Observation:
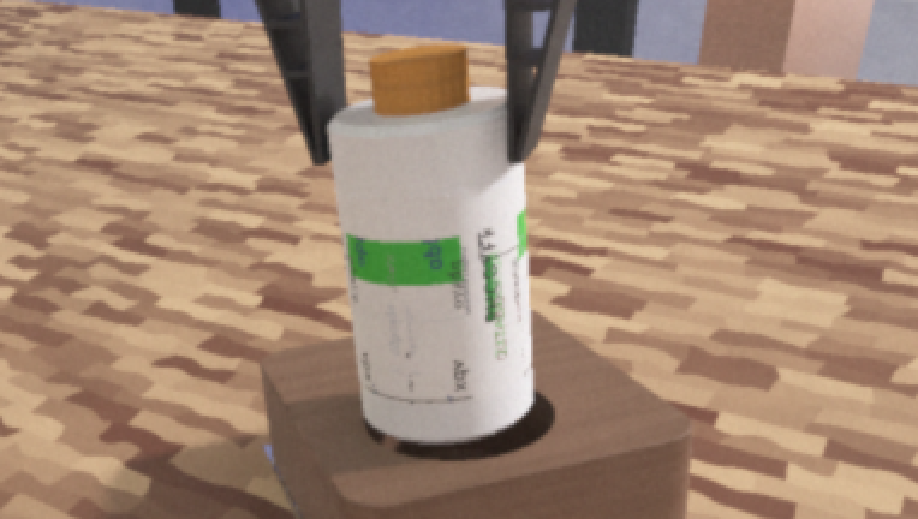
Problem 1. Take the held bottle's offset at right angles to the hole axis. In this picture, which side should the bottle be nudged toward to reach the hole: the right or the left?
It should be nudged toward the right.
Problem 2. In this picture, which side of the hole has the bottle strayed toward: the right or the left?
It has strayed toward the left.
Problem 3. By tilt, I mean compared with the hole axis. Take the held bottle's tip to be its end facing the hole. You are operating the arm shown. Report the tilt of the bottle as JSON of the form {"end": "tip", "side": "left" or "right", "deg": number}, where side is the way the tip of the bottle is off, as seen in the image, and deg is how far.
{"end": "tip", "side": "right", "deg": 2}
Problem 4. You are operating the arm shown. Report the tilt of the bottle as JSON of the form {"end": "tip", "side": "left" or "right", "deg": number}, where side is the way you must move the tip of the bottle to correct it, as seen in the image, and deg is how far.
{"end": "tip", "side": "left", "deg": 2}
